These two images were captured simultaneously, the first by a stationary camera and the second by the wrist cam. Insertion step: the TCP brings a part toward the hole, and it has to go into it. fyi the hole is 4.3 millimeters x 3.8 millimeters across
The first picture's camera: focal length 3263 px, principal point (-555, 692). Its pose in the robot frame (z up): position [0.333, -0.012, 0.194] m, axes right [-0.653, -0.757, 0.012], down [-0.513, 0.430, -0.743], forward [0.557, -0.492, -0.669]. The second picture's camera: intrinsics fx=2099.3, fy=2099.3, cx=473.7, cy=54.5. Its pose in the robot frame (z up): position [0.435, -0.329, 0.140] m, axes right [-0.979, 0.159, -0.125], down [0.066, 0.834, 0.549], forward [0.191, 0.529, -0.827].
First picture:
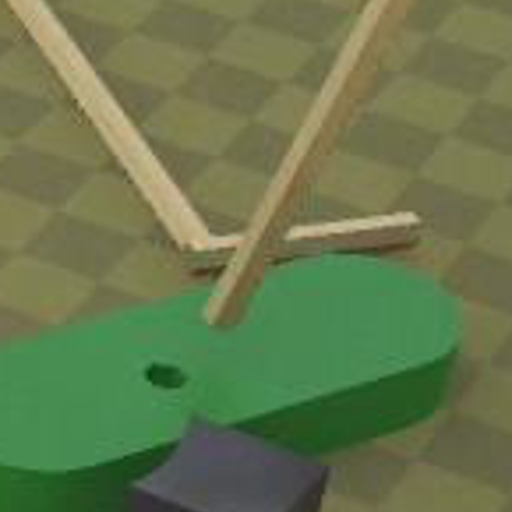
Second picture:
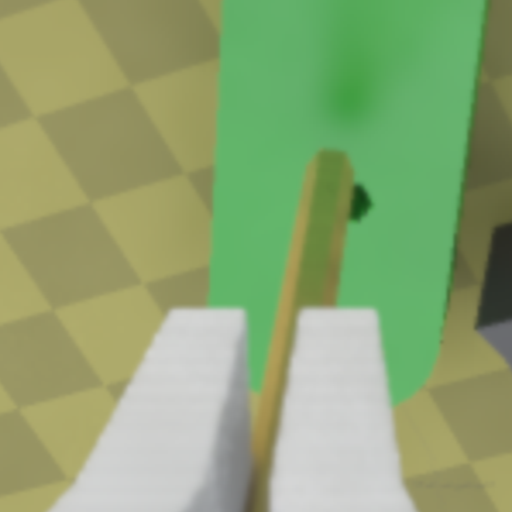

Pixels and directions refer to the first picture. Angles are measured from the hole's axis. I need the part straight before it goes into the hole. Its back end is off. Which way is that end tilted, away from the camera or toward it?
Away from the camera.

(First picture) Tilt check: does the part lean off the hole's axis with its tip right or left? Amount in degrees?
15° left

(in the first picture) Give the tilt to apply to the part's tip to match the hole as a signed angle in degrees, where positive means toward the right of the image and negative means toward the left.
+15°

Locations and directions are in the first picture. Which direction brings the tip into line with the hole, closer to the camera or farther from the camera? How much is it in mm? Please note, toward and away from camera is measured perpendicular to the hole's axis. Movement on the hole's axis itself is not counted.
4.8 mm closer

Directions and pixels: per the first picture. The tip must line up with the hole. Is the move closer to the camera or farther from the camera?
closer

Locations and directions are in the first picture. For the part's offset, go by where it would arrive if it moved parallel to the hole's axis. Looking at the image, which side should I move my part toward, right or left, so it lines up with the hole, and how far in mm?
Left, 3.9 mm
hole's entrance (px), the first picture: (165, 375)
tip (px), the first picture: (218, 321)
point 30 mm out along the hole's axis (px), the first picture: (218, 105)
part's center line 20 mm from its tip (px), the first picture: (312, 148)
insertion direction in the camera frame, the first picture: [-0.01, 0.74, 0.67]
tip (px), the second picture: (330, 168)
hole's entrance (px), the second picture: (346, 201)
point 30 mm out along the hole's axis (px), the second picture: (270, 466)
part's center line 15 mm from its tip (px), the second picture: (317, 249)
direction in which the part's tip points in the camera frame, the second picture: [0.00, -0.33, 0.94]
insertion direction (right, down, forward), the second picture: [0.12, -0.55, 0.83]
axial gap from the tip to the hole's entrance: 3.8 mm
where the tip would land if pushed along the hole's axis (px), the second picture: (339, 139)
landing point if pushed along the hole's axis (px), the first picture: (211, 354)

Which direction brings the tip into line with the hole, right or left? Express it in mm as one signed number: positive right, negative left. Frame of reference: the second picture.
+2.0

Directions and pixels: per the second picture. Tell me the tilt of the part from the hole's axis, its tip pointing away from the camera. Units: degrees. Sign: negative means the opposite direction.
+16

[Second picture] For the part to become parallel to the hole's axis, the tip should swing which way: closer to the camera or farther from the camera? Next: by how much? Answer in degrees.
16° closer

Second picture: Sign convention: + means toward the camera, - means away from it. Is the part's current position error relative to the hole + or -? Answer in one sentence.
The error is +.

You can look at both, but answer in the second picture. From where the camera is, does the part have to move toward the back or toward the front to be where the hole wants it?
back
